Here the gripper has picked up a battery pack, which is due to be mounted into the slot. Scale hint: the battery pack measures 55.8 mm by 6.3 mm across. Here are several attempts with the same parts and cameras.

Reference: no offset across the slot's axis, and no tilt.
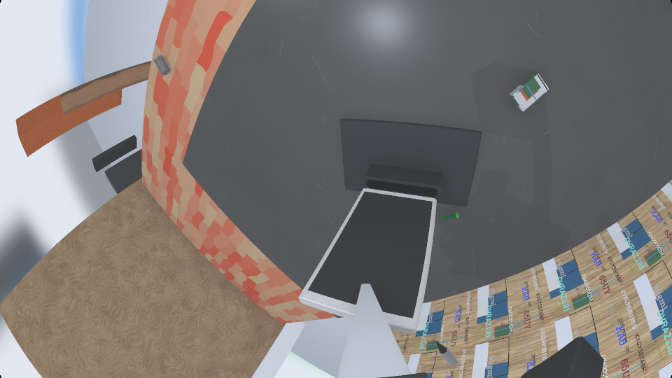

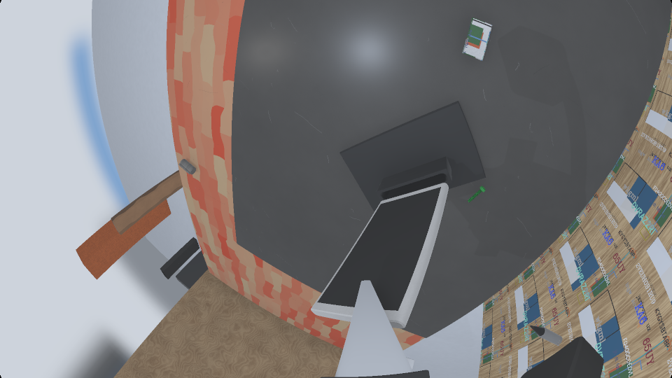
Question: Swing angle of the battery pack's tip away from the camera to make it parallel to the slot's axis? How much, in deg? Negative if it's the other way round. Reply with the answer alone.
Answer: 4.1
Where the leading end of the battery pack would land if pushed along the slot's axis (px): (415, 182)
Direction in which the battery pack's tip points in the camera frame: [0.49, -0.54, 0.69]
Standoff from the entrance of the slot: 0.019 m

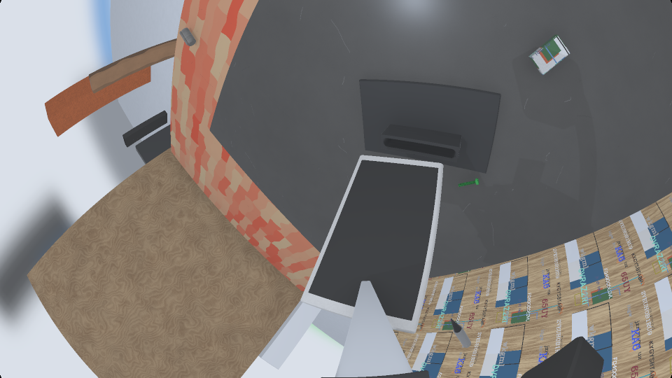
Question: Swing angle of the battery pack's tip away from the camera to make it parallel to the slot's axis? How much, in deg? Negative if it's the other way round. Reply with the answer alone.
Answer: 10.1
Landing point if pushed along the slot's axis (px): (412, 141)
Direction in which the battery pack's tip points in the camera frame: [0.34, -0.77, 0.55]
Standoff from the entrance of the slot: 0.031 m

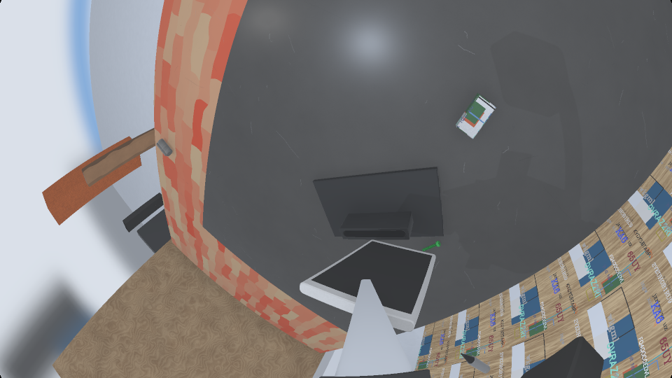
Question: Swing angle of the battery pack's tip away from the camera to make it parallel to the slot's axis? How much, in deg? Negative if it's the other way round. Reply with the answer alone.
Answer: -27.9
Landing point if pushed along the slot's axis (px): (404, 241)
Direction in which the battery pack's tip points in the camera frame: [0.46, -0.02, 0.89]
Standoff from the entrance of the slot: 0.011 m

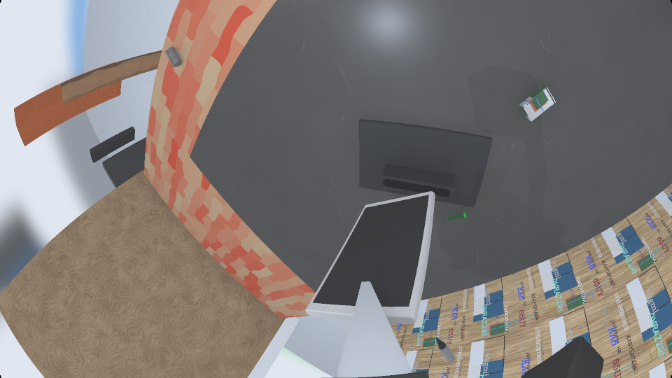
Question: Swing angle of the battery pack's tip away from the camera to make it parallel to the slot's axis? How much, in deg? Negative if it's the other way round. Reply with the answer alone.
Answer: -2.2
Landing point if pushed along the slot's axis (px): (403, 185)
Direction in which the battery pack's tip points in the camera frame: [0.39, -0.48, 0.79]
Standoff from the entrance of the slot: 0.023 m

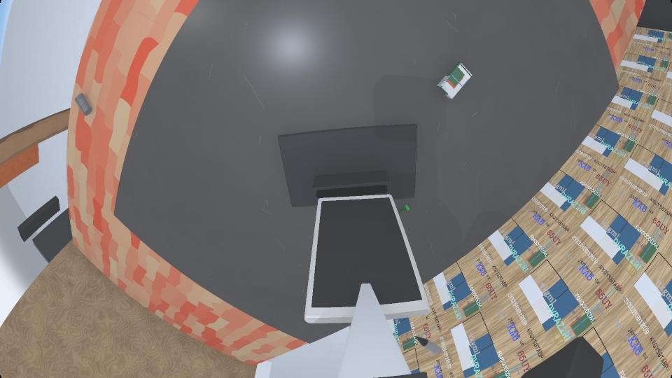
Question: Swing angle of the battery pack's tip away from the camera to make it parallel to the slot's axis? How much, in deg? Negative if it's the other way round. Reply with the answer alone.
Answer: 1.5
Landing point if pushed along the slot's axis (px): (354, 194)
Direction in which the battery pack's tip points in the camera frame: [0.00, -0.49, 0.87]
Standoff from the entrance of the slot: 0.008 m

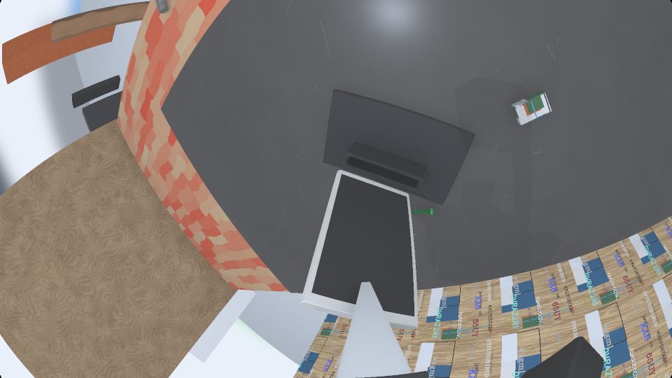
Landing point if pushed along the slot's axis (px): (377, 178)
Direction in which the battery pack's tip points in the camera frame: [0.16, -0.60, 0.78]
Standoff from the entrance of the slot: 0.010 m

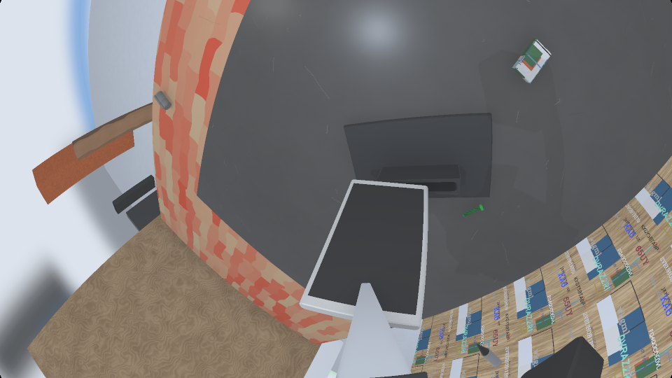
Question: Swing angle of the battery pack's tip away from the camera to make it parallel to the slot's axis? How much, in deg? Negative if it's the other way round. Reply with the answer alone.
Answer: 4.2
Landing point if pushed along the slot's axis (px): (390, 182)
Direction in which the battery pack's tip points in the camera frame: [0.29, -0.60, 0.75]
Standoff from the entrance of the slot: 0.004 m
